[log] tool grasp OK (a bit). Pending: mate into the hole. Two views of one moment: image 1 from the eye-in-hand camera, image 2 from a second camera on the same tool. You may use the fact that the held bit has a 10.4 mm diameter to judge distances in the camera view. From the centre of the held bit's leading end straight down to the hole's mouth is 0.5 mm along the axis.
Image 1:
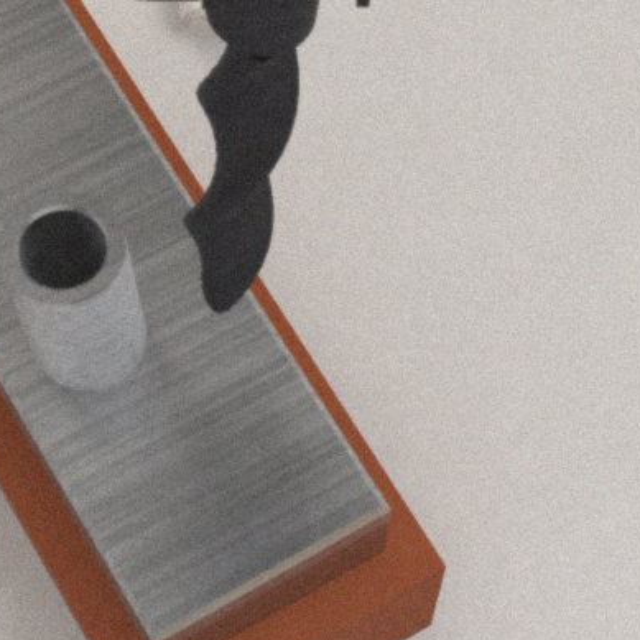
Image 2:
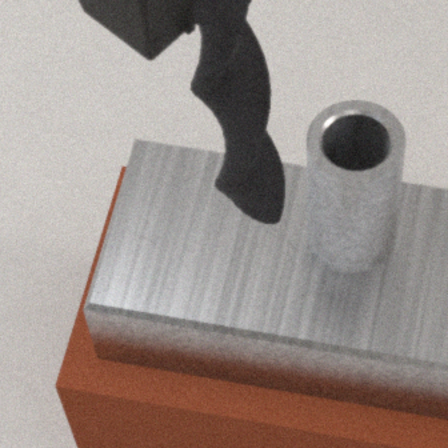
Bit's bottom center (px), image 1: [220, 275]
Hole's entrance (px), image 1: [62, 247]
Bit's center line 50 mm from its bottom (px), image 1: [257, 29]
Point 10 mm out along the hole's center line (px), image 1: [50, 208]
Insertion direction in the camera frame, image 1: [-0.05, 0.33, 0.94]
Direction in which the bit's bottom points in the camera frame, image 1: [-0.17, 0.36, 0.92]
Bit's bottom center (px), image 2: [253, 202]
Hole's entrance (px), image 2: [356, 140]
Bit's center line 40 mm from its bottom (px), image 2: [223, 52]
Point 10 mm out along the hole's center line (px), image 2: [358, 99]
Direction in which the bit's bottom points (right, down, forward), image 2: [0.07, 0.34, 0.94]
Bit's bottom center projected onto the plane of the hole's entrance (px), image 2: [253, 204]
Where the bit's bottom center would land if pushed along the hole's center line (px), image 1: [220, 277]
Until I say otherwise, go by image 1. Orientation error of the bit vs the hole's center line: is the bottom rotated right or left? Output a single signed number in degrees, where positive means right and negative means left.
-7
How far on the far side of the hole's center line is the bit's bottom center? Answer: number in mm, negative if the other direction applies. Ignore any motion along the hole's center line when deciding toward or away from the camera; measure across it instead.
-8
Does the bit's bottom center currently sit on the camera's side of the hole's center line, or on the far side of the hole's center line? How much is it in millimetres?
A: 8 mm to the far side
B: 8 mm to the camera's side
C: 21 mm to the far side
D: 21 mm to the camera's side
B
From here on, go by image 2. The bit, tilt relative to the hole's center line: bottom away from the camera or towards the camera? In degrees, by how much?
Away, 6 degrees
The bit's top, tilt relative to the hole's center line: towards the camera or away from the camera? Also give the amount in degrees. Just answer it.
Towards, 6 degrees
